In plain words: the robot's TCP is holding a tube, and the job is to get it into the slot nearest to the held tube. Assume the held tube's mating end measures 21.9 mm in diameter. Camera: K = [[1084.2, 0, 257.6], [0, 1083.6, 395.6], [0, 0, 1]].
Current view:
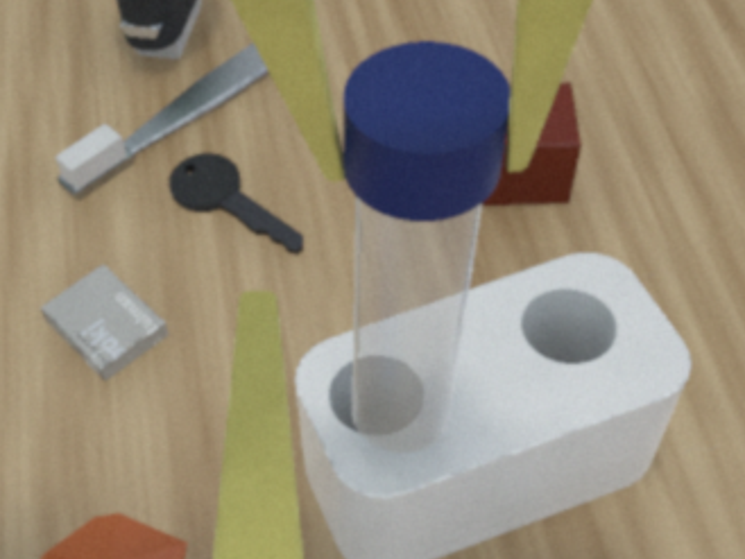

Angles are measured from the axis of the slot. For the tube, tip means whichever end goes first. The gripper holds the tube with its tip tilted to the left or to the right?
The tip is tilted to the left.
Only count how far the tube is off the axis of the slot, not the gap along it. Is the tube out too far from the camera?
No
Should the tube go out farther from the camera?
Yes
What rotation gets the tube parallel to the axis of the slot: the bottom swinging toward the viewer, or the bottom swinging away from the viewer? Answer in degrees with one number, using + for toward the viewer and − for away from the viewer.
-2
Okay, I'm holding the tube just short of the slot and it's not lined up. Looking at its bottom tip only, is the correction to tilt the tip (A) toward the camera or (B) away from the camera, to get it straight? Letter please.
B
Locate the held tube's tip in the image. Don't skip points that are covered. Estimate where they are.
[400, 414]
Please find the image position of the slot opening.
[376, 394]
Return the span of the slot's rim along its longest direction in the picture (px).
96 px
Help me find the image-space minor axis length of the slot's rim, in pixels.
80 px
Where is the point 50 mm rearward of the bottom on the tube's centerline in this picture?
[412, 269]
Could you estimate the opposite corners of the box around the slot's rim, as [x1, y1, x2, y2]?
[328, 355, 424, 435]
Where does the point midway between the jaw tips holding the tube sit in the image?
[424, 167]
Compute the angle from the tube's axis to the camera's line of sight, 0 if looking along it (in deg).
33°
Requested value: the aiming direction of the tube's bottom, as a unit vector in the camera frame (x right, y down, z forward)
[0.06, 0.56, 0.83]
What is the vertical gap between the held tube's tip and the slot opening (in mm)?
9.1 mm
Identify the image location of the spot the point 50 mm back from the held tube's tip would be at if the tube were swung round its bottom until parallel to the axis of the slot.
[405, 274]
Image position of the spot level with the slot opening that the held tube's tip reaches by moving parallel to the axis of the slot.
[399, 434]
